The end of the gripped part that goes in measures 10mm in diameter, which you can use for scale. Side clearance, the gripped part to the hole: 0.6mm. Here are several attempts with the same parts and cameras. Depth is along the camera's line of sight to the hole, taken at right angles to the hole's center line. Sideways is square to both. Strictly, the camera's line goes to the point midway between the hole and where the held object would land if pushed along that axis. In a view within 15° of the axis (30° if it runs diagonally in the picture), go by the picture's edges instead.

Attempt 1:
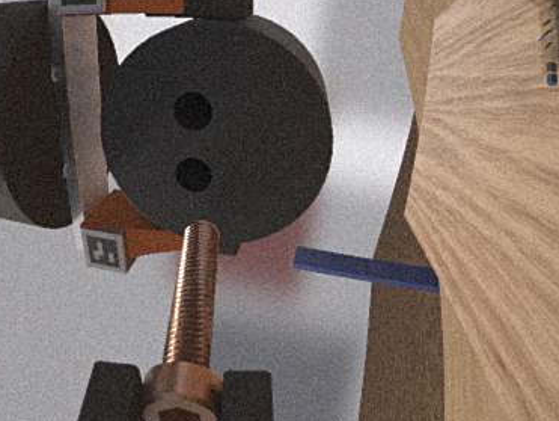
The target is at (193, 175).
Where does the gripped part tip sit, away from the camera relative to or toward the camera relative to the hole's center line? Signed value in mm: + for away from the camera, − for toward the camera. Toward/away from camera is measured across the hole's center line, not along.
9
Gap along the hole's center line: 11 mm

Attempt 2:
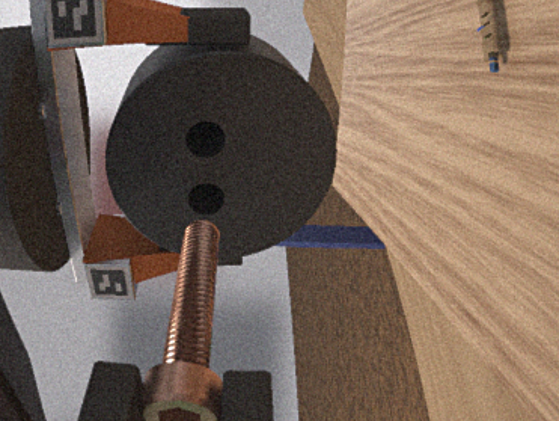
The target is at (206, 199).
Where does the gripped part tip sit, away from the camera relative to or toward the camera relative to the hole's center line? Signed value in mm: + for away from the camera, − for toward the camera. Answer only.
4
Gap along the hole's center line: 12 mm

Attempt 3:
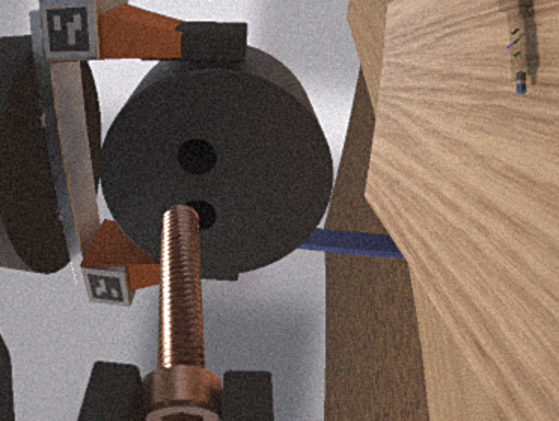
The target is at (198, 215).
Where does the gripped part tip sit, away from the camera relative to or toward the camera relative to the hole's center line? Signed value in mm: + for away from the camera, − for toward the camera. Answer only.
-5
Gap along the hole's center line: 10 mm

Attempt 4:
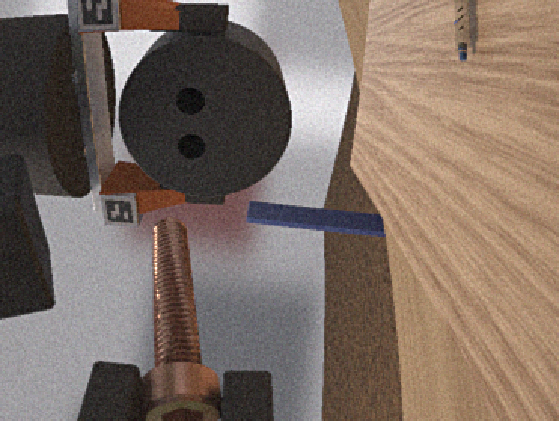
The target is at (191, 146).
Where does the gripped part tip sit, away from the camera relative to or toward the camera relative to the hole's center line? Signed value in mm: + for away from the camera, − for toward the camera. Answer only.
-4
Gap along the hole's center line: 59 mm
